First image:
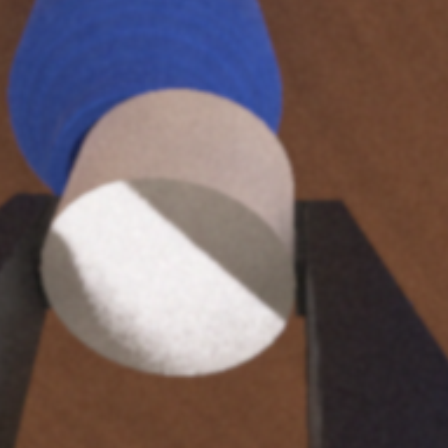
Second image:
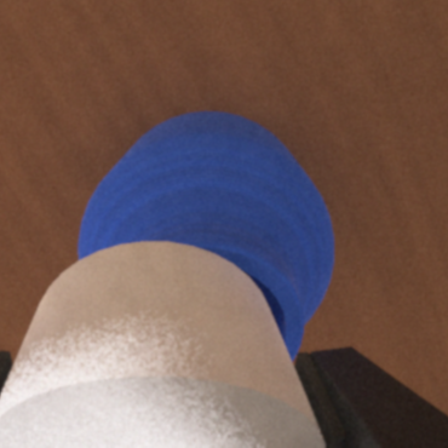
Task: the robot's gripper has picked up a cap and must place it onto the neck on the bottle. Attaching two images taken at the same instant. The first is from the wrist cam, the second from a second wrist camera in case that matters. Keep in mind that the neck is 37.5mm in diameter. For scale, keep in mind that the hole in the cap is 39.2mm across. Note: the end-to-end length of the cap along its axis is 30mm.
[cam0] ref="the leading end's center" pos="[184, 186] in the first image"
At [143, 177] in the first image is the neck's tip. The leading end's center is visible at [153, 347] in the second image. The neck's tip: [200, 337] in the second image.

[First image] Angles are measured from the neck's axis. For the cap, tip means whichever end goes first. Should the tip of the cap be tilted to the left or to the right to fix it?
The tip should be tilted to the left.
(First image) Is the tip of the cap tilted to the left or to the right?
The tip is tilted to the right.
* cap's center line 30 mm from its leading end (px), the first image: [166, 285]
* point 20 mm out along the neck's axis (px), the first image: [142, 237]
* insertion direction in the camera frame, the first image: [-0.14, -0.37, 0.92]
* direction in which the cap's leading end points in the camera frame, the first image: [0.00, -0.37, 0.93]
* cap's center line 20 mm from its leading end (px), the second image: [153, 435]
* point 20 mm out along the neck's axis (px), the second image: [194, 417]
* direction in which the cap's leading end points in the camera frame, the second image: [0.00, -0.23, 0.97]
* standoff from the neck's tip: 4 mm
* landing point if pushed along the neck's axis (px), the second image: [156, 334]
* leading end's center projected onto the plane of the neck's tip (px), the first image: [183, 174]
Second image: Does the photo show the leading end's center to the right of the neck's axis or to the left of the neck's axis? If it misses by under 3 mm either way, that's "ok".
left
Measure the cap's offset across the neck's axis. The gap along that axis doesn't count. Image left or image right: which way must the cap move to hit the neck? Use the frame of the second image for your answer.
Image right
